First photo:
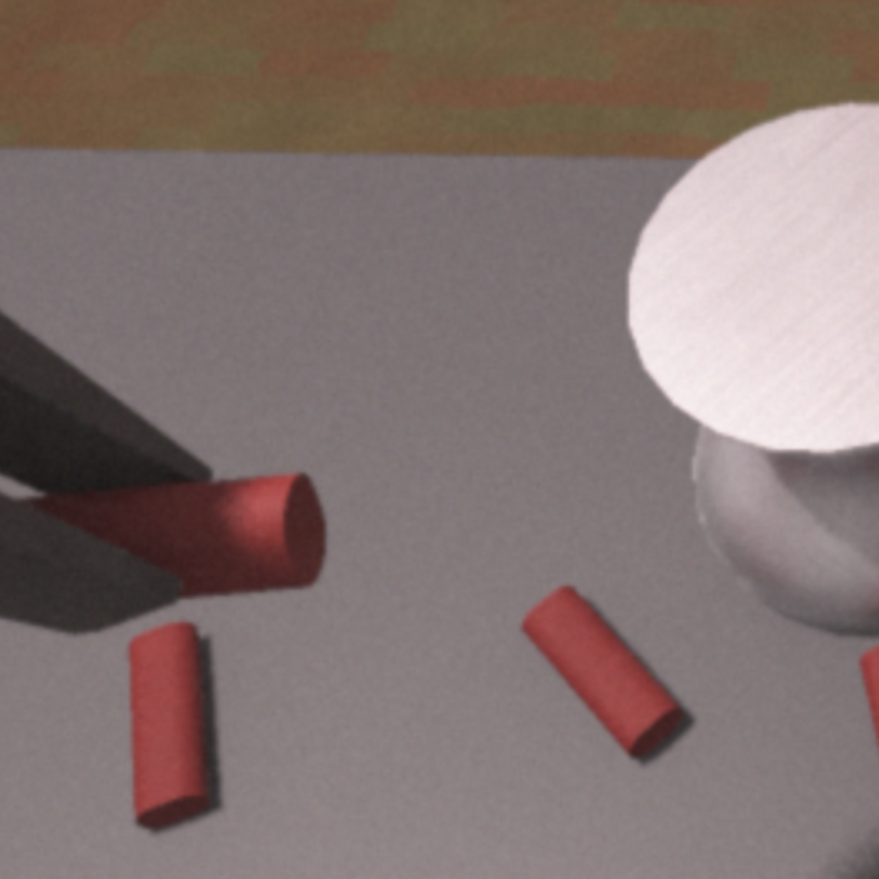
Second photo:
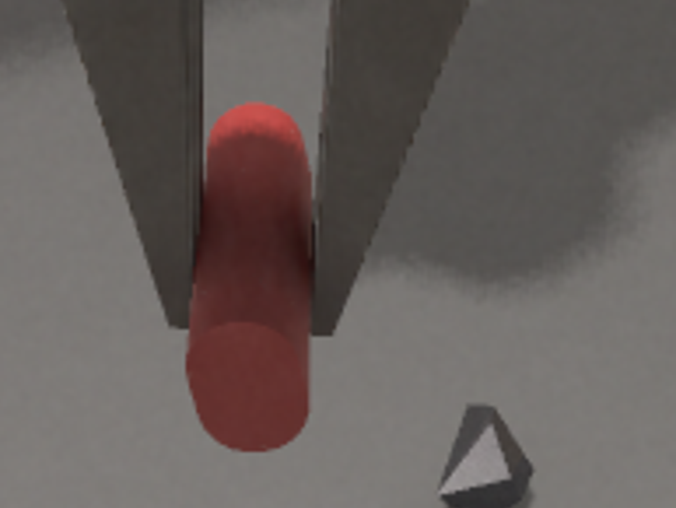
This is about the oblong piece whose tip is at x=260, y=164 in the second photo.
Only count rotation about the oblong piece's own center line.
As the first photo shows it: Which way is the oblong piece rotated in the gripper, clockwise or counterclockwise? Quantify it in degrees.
15 deg clockwise
